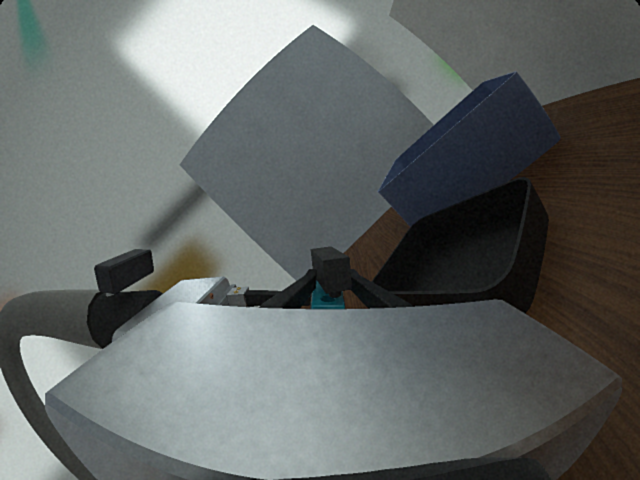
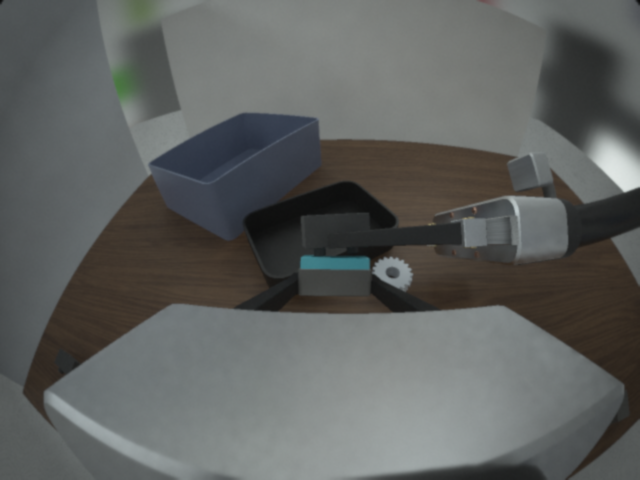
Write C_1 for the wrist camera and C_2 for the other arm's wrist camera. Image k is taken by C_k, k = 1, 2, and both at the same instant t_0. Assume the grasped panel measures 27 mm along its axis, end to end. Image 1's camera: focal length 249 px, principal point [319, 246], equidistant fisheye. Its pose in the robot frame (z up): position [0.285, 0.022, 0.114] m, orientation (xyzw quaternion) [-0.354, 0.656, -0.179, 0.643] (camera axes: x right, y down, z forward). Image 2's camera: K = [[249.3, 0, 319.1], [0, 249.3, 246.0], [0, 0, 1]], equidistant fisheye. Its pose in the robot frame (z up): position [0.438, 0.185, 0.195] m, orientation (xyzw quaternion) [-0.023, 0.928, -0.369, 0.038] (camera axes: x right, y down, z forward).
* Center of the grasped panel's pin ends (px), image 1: [331, 290]
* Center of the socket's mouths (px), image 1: [327, 291]
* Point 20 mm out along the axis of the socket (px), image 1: [327, 264]
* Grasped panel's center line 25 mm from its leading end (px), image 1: [328, 254]
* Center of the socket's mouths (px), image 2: [334, 256]
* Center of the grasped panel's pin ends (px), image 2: [336, 254]
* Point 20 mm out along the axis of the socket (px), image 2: [335, 226]
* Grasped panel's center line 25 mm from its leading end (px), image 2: [334, 217]
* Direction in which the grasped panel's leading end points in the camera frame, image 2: [0.06, 0.99, 0.11]
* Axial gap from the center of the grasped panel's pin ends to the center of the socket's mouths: 1.5 mm
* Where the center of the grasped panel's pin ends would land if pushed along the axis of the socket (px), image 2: [336, 256]
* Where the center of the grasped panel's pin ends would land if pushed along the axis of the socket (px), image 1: [331, 292]
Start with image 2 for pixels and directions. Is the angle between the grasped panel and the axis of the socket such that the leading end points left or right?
Right
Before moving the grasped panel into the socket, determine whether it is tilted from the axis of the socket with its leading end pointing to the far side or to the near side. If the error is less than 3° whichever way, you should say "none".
Far side
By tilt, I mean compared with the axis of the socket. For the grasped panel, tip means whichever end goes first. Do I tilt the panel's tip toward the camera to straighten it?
Yes.
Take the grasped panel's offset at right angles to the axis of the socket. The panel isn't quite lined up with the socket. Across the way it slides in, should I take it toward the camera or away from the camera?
toward
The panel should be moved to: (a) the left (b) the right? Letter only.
a
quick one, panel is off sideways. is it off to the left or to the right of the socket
to the right
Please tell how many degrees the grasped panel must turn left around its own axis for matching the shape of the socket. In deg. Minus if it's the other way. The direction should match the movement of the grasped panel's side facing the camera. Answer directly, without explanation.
+12.6
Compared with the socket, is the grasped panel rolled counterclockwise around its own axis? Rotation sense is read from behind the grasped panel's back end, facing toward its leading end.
Yes
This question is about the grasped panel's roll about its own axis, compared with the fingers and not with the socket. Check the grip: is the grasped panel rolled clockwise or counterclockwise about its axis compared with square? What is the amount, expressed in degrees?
Counterclockwise, 12.4°
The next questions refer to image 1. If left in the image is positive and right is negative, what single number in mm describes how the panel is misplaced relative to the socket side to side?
-2.4 mm
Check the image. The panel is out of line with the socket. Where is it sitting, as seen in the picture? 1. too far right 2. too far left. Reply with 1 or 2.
1
